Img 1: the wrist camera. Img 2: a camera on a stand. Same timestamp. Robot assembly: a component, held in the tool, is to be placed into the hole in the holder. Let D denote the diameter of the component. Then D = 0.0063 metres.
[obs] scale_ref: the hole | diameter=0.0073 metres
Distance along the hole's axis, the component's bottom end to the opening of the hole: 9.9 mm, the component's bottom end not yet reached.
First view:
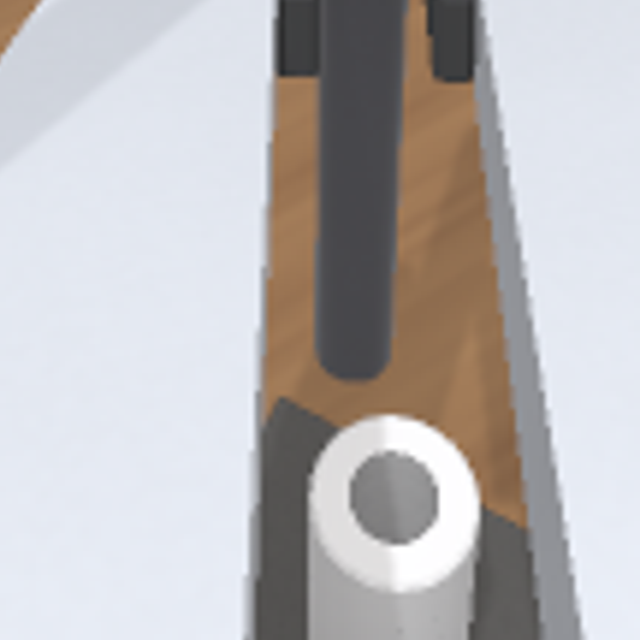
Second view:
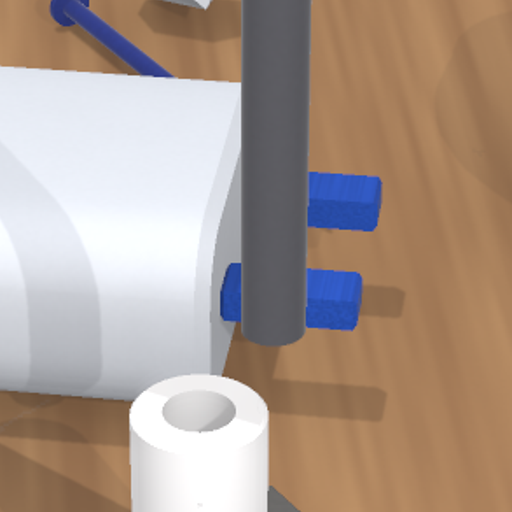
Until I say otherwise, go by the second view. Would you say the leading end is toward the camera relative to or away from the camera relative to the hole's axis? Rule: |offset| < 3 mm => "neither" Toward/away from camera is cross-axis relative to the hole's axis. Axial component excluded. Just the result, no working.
neither

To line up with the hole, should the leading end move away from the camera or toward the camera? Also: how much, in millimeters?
0.3 mm away

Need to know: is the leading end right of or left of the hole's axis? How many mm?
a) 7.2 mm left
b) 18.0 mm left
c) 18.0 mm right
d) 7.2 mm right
d
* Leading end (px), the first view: (353, 345)
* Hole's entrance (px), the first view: (394, 497)
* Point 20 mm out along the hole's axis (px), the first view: (401, 347)
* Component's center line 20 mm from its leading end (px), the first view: (357, 185)
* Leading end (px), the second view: (273, 328)
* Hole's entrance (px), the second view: (198, 411)
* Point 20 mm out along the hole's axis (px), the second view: (197, 236)
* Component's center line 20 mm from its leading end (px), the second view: (275, 146)
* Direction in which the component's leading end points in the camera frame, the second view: [0.00, 0.80, 0.60]
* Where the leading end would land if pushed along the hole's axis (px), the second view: (272, 412)
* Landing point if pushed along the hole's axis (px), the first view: (351, 416)
